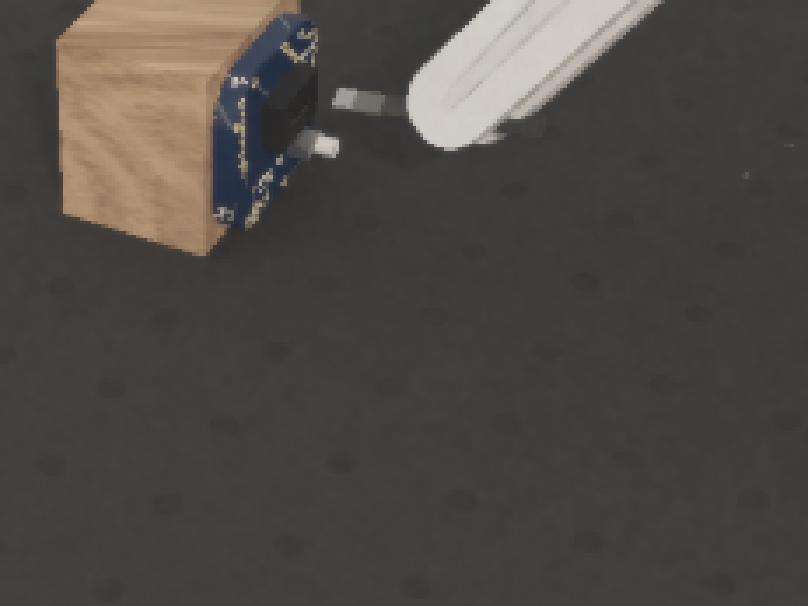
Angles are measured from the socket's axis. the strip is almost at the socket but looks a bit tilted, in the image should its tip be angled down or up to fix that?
its tip should be angled up.

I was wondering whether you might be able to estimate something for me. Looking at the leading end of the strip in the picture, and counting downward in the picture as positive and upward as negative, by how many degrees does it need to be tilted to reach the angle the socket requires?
-7°

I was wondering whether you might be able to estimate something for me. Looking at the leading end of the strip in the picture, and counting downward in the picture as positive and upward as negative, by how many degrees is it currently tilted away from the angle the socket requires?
+7°

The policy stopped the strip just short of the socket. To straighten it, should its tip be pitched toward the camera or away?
Its tip should be pitched away from the camera.

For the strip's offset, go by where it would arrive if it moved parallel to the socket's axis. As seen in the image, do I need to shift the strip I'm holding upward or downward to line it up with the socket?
downward

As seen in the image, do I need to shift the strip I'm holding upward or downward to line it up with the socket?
downward
